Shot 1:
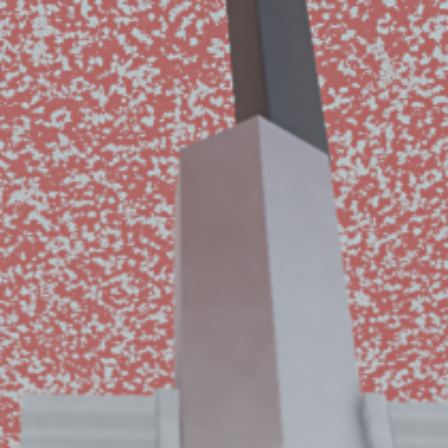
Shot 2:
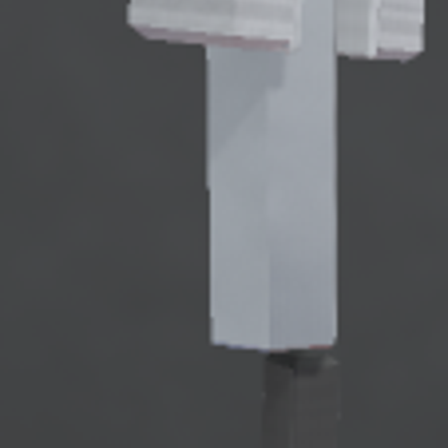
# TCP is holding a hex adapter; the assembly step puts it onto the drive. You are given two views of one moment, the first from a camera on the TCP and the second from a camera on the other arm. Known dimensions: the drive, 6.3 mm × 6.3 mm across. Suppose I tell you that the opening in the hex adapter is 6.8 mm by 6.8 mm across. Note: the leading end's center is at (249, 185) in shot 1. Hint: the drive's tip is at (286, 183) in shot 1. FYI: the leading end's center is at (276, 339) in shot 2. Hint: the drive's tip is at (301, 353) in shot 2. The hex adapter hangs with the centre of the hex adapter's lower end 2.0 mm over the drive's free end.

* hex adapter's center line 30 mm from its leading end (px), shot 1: (264, 412)
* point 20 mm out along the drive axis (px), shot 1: (303, 327)
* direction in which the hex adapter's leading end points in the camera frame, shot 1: [0.06, -0.65, 0.76]
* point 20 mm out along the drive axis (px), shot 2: (306, 178)
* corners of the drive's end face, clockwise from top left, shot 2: (268, 351), (307, 347), (334, 355), (295, 359)
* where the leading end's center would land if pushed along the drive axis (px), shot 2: (275, 356)
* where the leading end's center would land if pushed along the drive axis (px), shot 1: (248, 172)
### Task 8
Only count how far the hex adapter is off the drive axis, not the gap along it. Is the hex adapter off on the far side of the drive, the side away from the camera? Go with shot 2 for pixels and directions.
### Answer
No
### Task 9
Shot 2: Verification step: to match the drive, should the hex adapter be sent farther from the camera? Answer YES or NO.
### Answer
YES
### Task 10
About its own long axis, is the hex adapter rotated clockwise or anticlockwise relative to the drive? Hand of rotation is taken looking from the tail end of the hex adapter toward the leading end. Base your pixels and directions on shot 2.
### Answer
clockwise
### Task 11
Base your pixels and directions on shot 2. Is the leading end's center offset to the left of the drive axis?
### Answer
yes
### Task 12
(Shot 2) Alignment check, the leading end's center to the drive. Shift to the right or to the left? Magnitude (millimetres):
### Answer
right, 2.8 mm
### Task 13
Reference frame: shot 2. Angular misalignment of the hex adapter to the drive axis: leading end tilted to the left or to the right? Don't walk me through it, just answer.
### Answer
right
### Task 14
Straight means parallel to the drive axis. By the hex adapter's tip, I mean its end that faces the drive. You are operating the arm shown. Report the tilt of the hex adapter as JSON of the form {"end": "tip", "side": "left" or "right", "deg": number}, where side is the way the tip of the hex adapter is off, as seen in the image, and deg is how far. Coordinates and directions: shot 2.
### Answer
{"end": "tip", "side": "right", "deg": 1.7}
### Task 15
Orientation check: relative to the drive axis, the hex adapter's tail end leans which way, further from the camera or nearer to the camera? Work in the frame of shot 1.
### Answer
nearer
